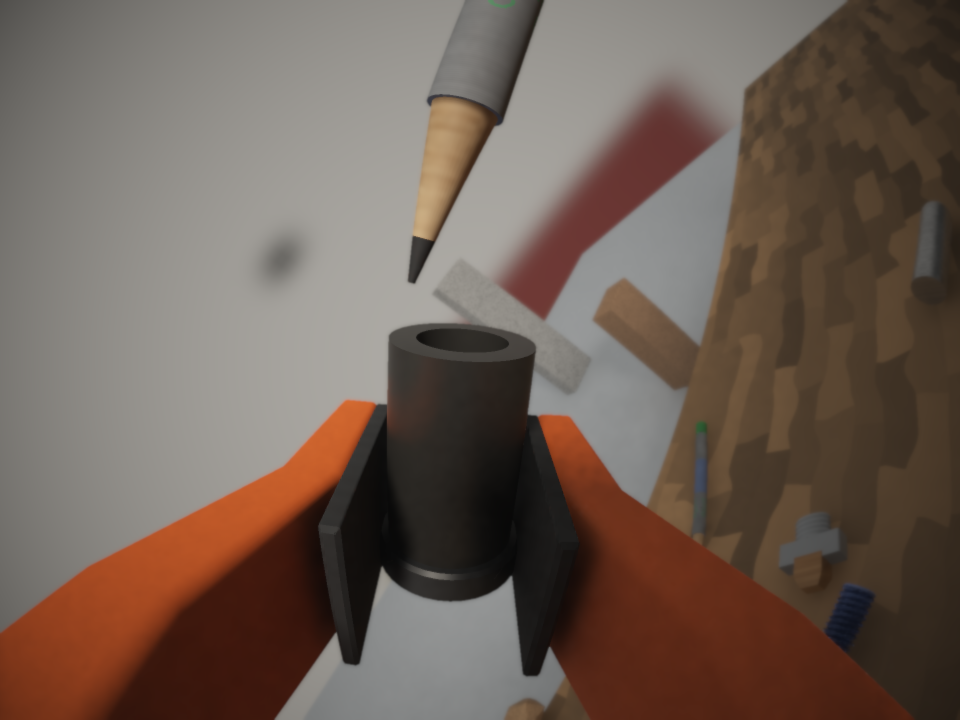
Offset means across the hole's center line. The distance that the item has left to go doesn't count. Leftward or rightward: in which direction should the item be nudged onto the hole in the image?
Rightward

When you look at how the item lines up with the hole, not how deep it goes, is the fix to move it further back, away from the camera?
No

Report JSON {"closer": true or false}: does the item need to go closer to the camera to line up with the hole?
{"closer": true}

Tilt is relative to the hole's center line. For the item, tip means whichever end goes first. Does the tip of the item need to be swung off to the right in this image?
Yes.

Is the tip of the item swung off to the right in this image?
No.

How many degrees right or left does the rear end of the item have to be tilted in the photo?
12.3° left.

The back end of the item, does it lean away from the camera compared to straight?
Yes

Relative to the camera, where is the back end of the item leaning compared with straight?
Away from the camera
